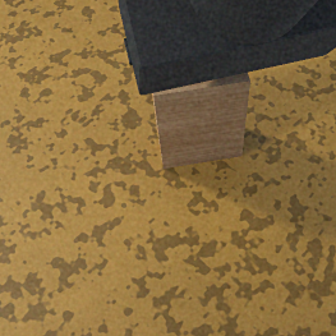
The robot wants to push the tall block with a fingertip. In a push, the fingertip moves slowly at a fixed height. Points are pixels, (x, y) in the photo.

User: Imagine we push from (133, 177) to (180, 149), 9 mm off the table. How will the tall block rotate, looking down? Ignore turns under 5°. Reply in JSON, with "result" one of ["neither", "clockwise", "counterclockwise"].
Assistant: {"result": "neither"}
